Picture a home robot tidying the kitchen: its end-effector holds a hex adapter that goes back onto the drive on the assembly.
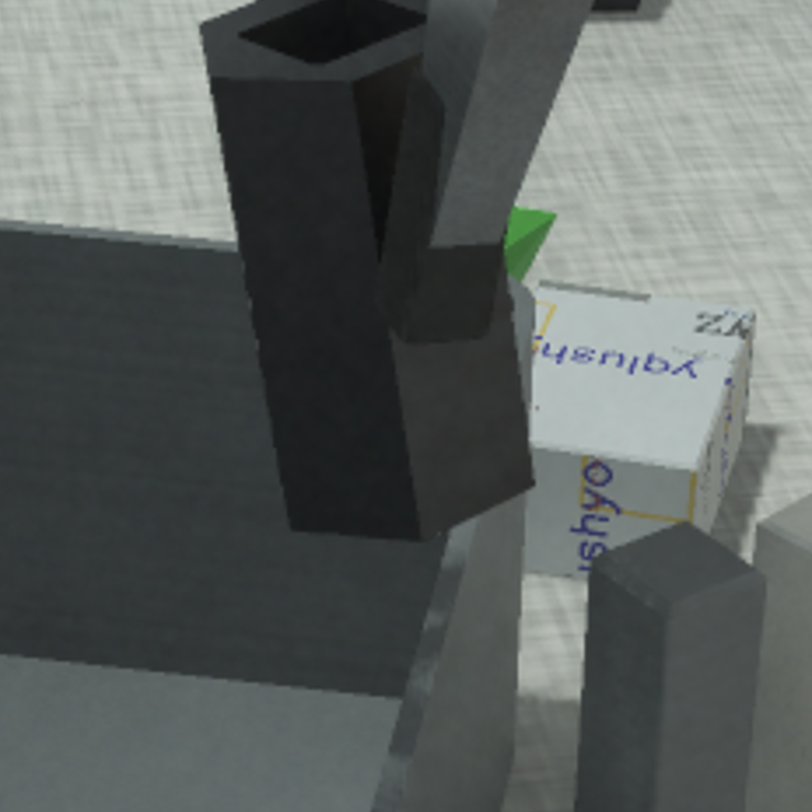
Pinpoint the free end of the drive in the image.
(679, 560)

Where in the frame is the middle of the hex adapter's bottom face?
(404, 478)

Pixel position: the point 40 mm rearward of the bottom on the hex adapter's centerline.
(343, 86)

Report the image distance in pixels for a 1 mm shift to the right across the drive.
10.4

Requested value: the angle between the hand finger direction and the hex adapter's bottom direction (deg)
17°

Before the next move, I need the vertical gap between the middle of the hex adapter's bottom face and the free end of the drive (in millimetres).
5.8 mm

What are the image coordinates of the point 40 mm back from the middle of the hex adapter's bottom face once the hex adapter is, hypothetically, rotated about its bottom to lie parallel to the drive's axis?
(413, 93)

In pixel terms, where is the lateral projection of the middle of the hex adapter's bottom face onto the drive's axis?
(683, 509)

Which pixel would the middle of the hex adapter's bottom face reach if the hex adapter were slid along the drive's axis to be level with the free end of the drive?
(403, 529)

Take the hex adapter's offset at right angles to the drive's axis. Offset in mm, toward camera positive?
-3.1 mm

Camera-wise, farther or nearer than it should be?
Farther

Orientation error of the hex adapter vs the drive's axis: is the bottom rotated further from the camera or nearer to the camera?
Nearer

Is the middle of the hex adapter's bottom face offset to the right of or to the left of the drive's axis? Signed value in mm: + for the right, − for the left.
-26.7

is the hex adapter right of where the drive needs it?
no

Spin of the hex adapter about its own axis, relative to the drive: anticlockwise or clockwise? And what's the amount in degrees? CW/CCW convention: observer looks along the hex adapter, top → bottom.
Anticlockwise, 2°
